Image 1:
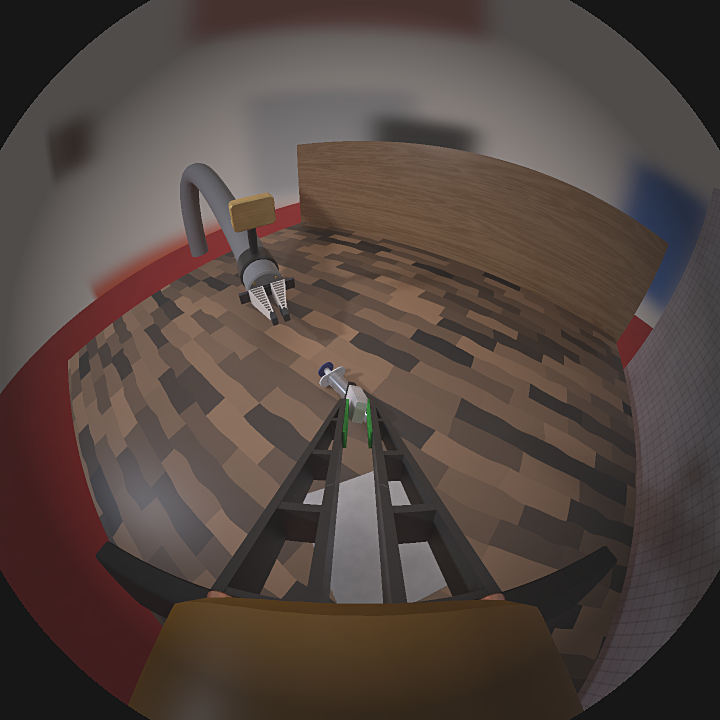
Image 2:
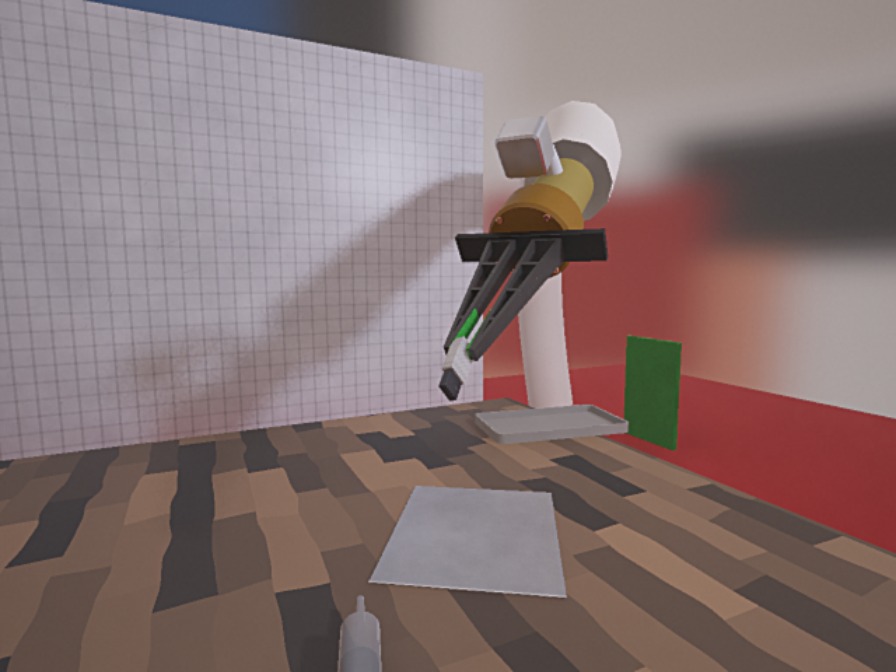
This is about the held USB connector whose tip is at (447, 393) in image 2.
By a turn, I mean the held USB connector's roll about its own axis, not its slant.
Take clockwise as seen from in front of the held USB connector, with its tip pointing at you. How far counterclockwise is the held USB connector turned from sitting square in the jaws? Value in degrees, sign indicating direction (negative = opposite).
14

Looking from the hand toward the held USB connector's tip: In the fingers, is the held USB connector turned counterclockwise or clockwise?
clockwise

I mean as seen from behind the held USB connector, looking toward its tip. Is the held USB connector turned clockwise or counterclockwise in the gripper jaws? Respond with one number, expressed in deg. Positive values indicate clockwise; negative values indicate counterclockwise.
14

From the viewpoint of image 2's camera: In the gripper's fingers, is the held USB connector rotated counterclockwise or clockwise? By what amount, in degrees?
counterclockwise, 14 deg
